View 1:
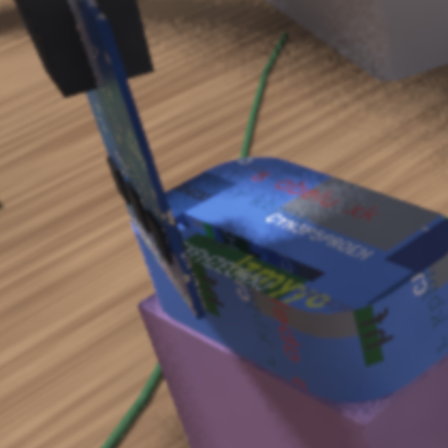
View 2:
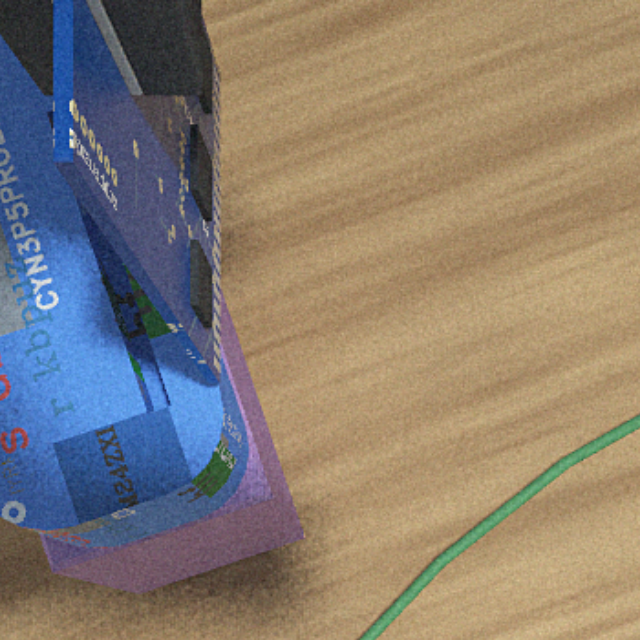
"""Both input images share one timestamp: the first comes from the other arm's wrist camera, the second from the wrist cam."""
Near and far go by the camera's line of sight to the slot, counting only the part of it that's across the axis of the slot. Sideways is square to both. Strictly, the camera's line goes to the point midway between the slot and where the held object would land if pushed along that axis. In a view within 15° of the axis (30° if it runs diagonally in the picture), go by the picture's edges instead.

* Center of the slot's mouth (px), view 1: [243, 245]
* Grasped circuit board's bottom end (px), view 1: [166, 267]
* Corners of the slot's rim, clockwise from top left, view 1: [169, 220], [183, 212], [326, 273], [312, 282]
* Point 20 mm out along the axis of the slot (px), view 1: [217, 156]
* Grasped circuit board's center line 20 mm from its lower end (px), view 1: [134, 175]
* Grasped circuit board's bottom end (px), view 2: [214, 228]
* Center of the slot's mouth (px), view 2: [108, 258]
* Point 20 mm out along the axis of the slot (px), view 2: [53, 182]
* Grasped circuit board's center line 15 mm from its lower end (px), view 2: [188, 168]
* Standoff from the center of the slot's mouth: 0.0030 m
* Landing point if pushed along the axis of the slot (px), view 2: [219, 238]
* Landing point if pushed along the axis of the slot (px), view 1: [171, 280]

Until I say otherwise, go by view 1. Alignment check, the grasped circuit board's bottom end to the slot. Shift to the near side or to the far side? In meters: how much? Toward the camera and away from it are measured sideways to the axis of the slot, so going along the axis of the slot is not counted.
0.0057 m to the far side

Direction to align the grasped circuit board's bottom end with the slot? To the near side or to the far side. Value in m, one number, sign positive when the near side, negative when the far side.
-0.0057

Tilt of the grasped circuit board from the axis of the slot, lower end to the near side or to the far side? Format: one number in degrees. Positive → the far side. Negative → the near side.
0

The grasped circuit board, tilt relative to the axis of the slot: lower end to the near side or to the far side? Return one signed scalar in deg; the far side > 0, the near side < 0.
0

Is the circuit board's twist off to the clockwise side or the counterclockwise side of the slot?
clockwise
